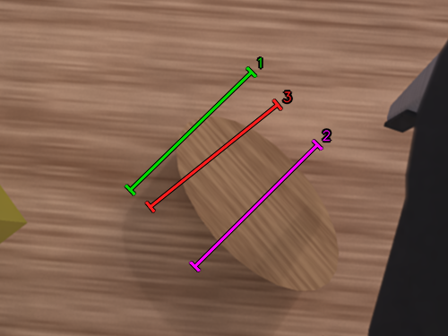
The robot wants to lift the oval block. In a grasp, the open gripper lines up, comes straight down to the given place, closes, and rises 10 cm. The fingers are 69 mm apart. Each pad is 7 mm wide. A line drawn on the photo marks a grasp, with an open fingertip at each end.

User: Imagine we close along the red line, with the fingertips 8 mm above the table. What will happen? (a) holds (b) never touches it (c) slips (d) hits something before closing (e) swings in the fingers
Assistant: a
